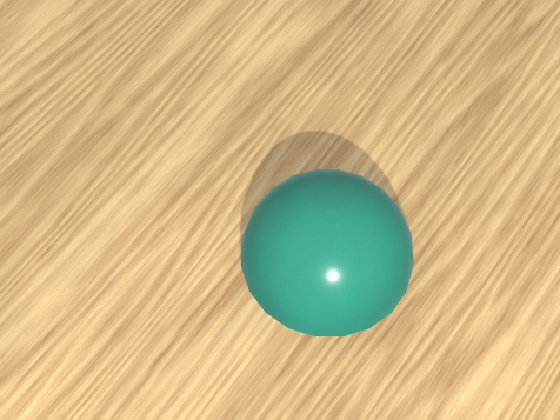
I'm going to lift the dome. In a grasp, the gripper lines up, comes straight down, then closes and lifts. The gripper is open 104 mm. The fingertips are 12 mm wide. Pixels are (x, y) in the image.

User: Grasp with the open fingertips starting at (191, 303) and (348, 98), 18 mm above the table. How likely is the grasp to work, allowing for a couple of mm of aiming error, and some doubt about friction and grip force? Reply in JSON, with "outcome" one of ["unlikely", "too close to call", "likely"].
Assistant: {"outcome": "unlikely"}
